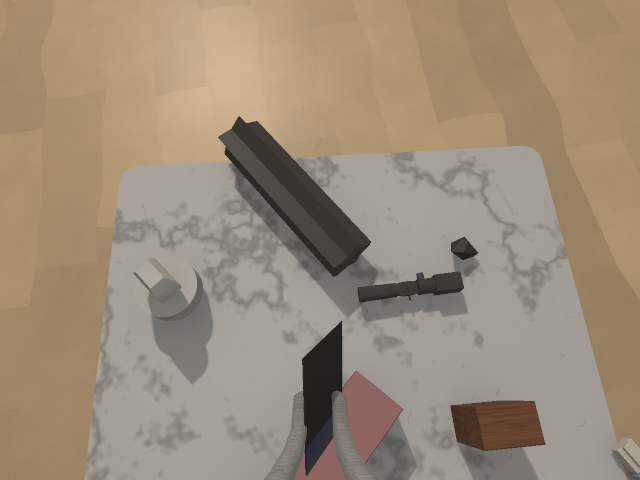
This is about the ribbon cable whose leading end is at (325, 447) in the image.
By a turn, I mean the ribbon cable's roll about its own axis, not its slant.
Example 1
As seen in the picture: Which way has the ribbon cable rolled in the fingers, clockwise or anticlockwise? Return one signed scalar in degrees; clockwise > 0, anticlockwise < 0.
+26.9
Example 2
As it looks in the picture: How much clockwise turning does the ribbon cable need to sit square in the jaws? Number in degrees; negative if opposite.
-26.9
